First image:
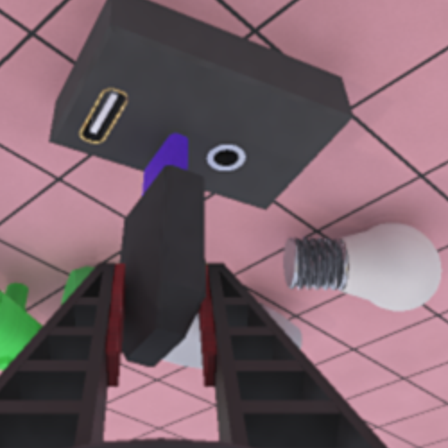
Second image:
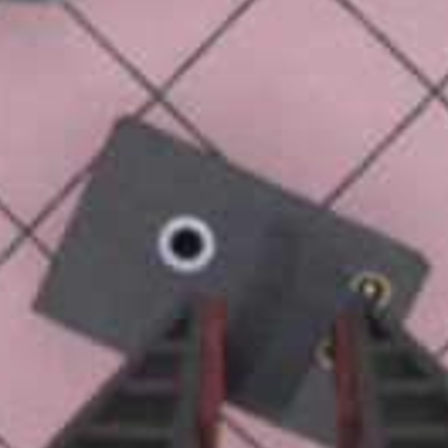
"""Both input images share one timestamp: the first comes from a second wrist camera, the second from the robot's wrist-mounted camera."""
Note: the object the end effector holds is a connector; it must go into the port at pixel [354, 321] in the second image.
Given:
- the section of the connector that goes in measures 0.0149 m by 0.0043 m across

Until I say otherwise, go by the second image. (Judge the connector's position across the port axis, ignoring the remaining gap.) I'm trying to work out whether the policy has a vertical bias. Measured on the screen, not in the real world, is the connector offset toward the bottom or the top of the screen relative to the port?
Top
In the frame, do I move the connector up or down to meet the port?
down
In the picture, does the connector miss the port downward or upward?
It misses upward in the picture.
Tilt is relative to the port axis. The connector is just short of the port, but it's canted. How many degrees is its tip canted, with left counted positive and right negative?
+2.6°
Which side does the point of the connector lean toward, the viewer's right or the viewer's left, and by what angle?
The viewer's left, 2.6°
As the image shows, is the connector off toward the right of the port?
No
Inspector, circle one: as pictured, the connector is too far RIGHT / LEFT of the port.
Left
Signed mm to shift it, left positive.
-12.9 mm
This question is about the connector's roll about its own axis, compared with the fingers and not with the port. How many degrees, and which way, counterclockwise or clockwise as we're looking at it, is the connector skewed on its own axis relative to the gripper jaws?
26.5 degrees clockwise
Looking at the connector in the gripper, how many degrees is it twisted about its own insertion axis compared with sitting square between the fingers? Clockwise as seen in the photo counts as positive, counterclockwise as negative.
26.5°
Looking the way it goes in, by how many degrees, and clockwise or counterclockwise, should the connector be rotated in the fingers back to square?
It should be rotated 26.5° counterclockwise back to square.
